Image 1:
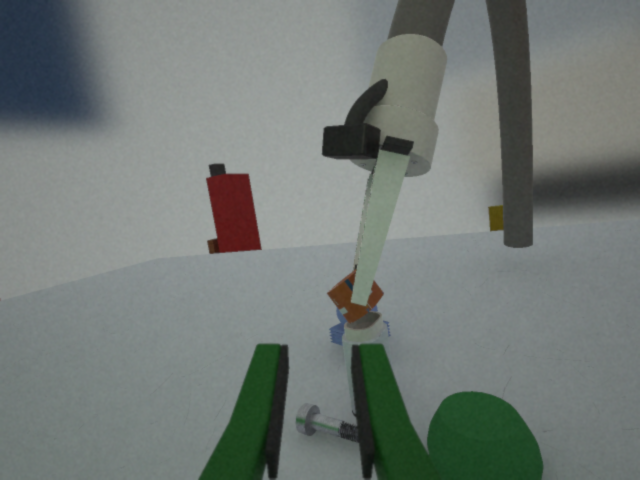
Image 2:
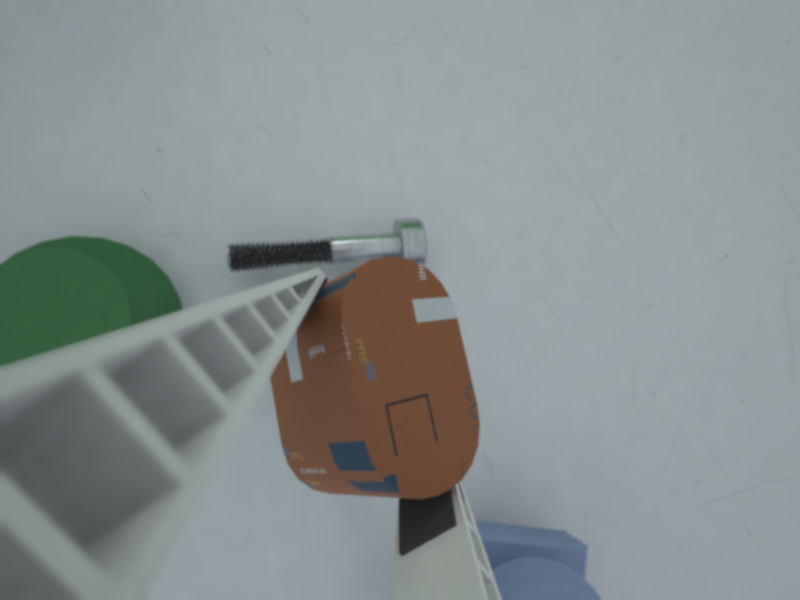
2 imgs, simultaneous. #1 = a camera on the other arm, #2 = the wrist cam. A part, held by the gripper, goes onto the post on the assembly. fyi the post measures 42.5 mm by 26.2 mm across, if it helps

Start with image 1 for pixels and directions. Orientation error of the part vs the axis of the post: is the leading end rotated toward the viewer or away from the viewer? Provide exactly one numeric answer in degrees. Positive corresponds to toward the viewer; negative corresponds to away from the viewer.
10
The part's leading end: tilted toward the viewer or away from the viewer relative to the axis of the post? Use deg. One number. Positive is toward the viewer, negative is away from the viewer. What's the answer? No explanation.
10
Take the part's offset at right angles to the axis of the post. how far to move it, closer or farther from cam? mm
farther, 2 mm
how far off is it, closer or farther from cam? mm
closer, 2 mm
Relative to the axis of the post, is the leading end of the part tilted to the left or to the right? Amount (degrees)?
30° right
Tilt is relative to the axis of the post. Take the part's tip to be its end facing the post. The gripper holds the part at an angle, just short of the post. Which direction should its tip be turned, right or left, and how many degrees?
Left, 30 degrees
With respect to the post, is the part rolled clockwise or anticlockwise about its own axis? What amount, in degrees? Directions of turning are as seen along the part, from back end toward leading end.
3° anticlockwise
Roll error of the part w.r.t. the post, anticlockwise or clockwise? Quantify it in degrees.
3° anticlockwise
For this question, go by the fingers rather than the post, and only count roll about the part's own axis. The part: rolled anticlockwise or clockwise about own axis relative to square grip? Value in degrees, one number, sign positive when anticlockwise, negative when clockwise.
-31
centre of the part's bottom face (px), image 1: (367, 307)
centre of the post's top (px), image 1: (363, 320)
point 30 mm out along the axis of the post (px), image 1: (358, 286)
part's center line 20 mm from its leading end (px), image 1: (352, 288)
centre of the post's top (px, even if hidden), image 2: (348, 383)
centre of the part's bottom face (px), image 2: (331, 389)
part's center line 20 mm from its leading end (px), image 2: (381, 378)
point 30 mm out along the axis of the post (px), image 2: (358, 388)
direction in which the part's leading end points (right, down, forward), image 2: [-0.64, 0.25, 0.73]
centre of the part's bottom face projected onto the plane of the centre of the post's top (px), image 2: (329, 387)
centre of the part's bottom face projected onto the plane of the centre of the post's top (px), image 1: (368, 320)
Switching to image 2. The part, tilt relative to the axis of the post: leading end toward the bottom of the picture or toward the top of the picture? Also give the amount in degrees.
9° down
